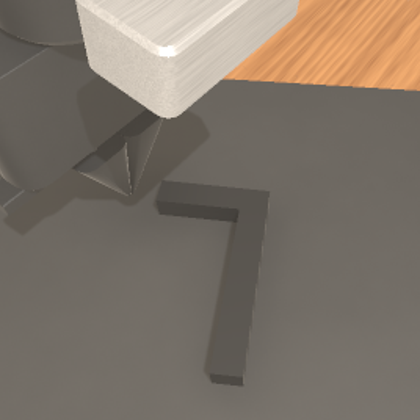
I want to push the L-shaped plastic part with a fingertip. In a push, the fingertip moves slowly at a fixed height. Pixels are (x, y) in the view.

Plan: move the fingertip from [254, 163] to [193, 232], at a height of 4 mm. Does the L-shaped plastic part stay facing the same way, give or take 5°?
No.
